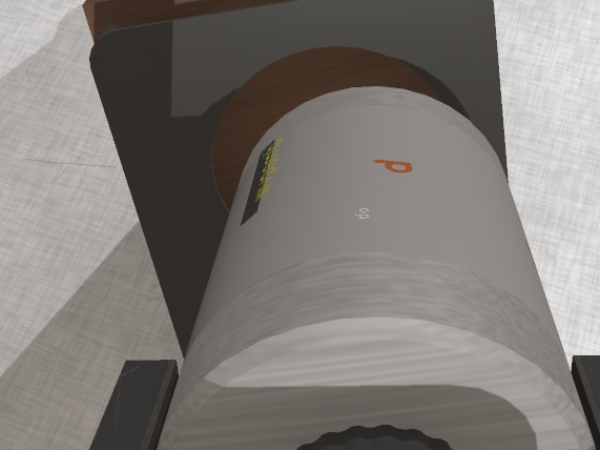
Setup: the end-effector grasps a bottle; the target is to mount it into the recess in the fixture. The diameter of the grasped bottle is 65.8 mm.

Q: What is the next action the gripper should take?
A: Swing the bottle's rear end 4.6° right and 2.2° to the far side, pivoting on its leading end. Shift the bottle 8.0 mm left. Then slide it straight in.
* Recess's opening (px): (335, 162)
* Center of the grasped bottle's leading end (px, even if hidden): (373, 209)
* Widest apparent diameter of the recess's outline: 245 px
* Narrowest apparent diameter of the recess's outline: 216 px
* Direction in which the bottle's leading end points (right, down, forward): [-0.01, -0.41, 0.91]
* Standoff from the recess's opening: 27.0 mm
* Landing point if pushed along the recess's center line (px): (364, 158)
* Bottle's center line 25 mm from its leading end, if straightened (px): (383, 269)
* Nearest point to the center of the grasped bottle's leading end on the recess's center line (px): (341, 214)
